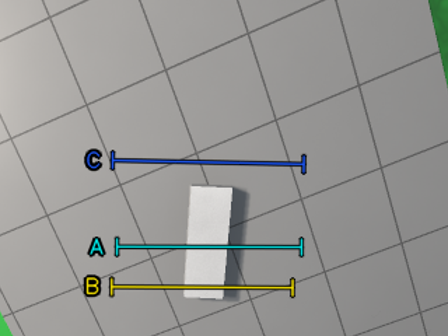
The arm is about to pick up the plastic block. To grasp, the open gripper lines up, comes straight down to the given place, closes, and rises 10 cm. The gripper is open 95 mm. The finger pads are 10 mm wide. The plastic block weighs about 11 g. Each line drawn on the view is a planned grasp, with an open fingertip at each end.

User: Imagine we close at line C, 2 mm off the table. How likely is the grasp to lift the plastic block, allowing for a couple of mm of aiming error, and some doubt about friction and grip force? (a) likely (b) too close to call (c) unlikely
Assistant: c
